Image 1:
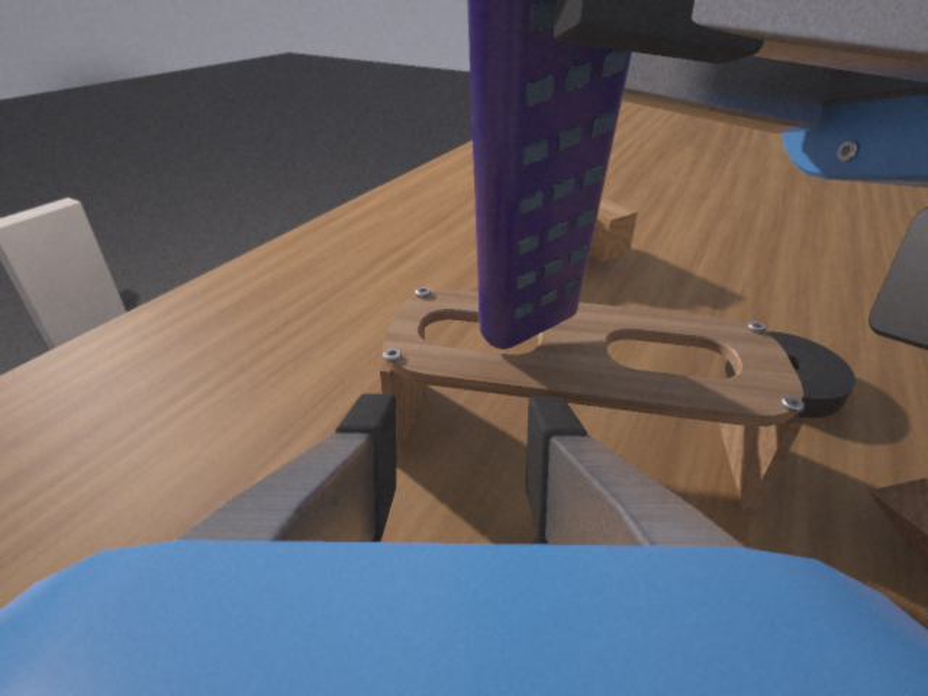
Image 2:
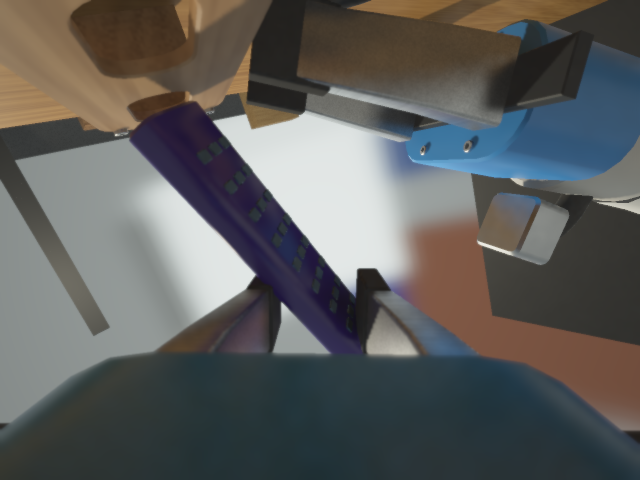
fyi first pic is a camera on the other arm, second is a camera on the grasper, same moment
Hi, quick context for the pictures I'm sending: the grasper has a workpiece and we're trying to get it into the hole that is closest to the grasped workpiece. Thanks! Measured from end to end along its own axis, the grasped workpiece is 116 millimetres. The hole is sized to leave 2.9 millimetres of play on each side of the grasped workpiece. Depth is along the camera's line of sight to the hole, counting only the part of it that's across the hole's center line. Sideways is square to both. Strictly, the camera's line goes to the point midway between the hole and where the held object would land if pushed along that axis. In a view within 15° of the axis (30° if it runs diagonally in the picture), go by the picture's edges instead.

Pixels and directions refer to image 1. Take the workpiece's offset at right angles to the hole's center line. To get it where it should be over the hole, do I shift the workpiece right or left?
left
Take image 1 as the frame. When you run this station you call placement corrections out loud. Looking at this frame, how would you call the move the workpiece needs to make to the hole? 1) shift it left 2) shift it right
1
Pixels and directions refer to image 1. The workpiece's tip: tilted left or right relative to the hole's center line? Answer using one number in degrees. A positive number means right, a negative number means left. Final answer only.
1
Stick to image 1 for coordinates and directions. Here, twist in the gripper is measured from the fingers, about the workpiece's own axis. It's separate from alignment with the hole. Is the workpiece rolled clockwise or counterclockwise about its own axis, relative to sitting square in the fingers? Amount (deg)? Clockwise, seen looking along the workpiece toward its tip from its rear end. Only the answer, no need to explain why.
Counterclockwise, 11 degrees
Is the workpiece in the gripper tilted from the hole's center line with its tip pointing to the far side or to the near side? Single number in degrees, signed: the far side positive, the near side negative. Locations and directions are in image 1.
20
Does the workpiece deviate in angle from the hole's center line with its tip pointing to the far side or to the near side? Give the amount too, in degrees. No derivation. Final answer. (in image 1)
Far side, 20 degrees
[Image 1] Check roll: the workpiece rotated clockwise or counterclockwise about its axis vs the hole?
Counterclockwise
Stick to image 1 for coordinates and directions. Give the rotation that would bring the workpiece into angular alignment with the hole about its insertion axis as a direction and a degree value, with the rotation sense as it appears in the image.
clockwise 40 deg
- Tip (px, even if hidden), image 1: (529, 318)
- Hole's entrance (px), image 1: (479, 330)
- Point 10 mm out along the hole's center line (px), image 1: (480, 302)
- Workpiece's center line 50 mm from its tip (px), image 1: (541, 181)
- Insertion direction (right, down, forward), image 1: [-0.01, 0.81, 0.59]
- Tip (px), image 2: (163, 116)
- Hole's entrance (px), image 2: (162, 108)
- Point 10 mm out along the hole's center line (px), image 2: (173, 136)
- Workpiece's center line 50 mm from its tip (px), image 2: (263, 231)
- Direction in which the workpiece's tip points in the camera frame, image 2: [-0.57, -0.73, -0.38]
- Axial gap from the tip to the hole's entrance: 5.5 mm
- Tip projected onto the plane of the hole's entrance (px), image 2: (155, 99)
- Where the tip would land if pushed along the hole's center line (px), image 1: (527, 333)
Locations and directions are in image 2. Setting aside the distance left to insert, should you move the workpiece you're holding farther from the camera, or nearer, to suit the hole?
Farther
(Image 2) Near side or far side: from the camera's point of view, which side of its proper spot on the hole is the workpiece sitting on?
Near side
